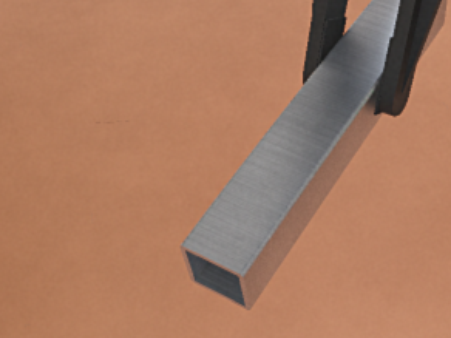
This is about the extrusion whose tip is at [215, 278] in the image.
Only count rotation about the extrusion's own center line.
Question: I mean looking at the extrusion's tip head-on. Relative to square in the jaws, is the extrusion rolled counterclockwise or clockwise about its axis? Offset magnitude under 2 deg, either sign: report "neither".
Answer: Clockwise
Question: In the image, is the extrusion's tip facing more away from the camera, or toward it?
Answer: Toward
